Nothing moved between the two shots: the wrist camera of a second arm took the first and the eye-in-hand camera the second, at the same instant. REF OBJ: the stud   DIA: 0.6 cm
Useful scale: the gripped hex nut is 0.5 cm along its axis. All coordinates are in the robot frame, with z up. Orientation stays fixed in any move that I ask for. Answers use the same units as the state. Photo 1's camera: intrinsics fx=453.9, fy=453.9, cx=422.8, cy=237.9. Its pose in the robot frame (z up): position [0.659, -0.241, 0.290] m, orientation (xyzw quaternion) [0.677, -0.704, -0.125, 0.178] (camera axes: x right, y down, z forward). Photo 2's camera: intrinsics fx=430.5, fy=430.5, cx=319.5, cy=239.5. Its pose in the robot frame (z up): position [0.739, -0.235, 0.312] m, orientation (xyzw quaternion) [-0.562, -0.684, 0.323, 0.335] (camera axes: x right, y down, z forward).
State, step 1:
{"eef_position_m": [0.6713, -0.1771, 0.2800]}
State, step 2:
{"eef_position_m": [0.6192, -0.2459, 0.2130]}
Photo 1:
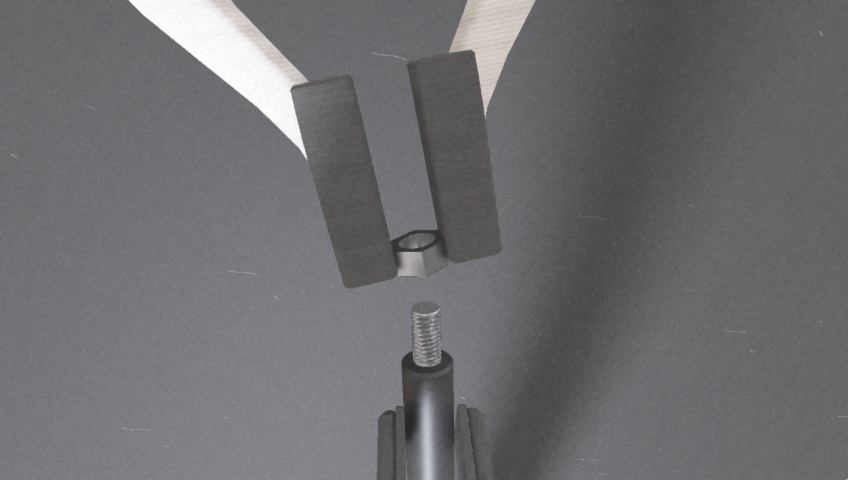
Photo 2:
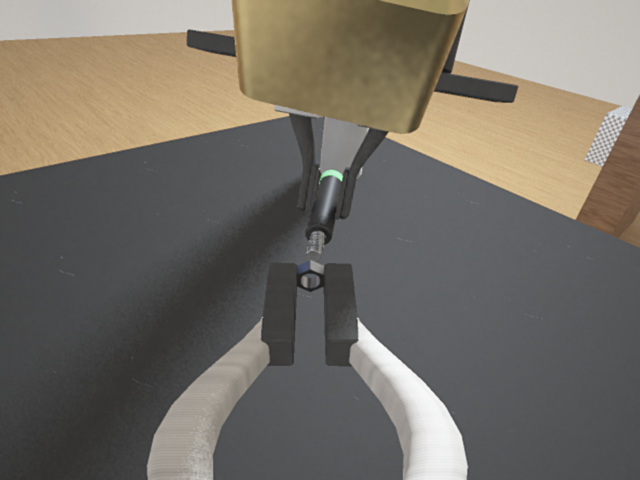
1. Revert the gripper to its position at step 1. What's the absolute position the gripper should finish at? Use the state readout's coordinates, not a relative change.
[0.6713, -0.1771, 0.2800]
